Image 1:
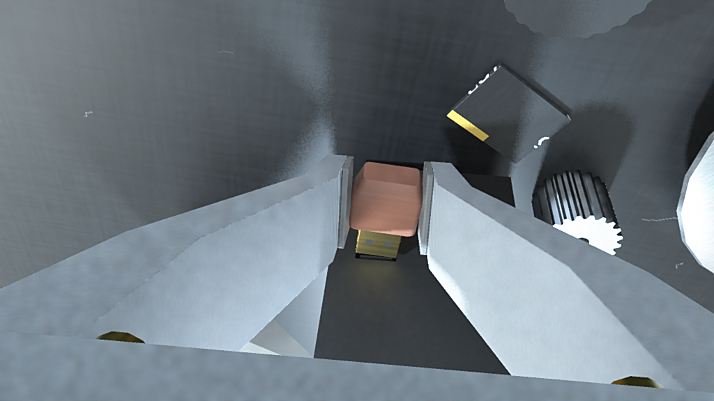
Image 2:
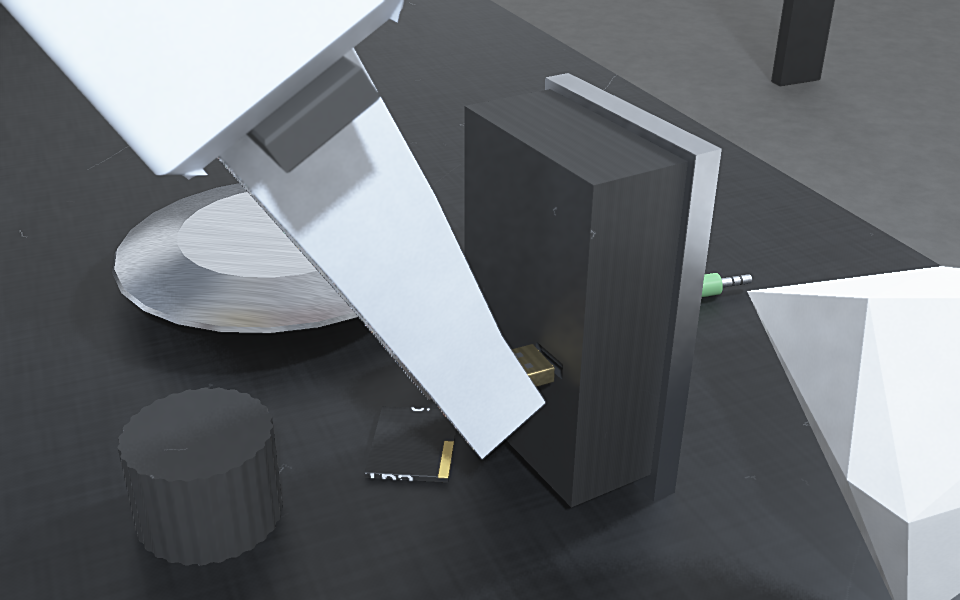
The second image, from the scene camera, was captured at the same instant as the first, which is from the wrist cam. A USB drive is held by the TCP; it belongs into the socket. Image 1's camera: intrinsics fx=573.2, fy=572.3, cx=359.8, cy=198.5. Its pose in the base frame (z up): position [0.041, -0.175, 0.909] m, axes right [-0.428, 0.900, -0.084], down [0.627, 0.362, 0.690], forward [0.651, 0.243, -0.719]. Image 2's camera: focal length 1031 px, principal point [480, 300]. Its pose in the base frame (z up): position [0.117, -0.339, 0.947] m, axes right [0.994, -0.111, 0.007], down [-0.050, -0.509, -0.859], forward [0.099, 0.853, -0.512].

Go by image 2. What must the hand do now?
Swing the USB drive's back end 3 deg down in the image and 4 deg toward the camera, pivoting on its tip. Then push it straight in.
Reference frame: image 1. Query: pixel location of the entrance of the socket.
[376, 254]
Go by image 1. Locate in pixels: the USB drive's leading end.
[376, 250]
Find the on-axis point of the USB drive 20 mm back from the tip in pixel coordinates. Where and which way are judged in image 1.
[386, 201]
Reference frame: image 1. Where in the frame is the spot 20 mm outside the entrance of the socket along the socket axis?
[379, 205]
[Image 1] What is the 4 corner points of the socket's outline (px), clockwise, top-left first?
[356, 246], [397, 249], [396, 261], [354, 258]
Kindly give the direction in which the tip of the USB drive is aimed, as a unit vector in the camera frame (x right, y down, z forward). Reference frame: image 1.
[-0.11, 0.71, 0.69]
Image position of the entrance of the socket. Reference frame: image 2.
[549, 360]
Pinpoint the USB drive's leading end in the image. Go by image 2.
[543, 362]
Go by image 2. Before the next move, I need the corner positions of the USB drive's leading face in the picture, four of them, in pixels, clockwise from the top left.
[532, 343], [555, 367], [554, 382], [532, 357]
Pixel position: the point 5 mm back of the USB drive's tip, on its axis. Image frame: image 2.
[526, 367]
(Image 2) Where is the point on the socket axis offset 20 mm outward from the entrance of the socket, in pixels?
[481, 382]
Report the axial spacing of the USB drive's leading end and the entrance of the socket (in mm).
1.7
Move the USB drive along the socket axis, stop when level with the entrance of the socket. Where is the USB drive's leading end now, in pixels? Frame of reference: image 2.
[549, 360]
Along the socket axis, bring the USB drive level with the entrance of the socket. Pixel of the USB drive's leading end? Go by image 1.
[376, 253]
